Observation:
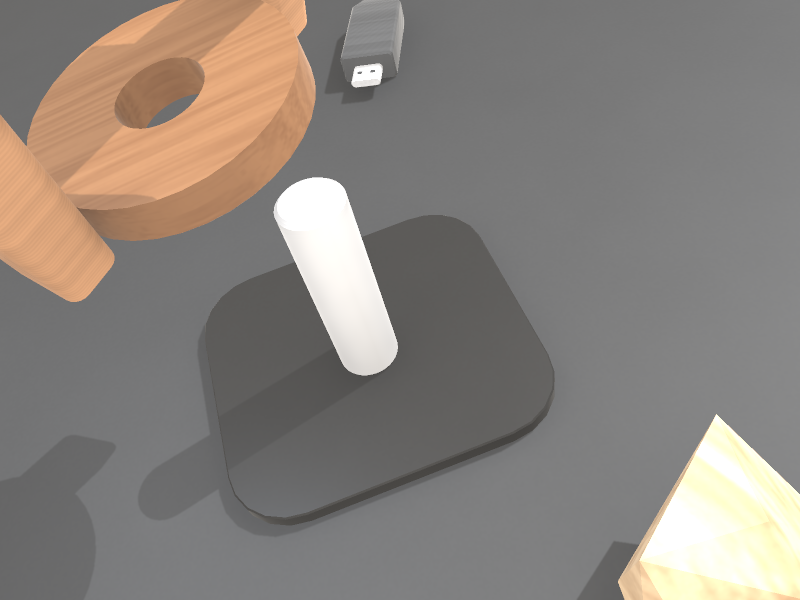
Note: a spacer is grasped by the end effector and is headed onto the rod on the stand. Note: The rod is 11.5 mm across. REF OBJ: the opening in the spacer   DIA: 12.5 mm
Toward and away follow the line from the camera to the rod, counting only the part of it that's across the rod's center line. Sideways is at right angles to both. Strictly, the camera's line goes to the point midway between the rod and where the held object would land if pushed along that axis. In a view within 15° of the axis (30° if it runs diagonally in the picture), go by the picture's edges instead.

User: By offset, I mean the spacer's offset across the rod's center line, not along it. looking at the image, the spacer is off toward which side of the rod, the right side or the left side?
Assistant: the left side
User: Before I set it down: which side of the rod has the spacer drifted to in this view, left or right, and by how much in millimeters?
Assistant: Left, 11.6 millimeters
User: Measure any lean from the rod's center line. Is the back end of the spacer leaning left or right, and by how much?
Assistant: Left, 6°
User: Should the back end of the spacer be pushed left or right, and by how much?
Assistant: Right, 6°
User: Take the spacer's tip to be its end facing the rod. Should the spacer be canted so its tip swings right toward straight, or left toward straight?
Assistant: Left
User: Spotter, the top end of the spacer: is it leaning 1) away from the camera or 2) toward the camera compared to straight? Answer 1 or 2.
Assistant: 2
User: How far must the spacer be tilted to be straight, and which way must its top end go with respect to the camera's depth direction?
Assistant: 5 degrees, top end away from the camera
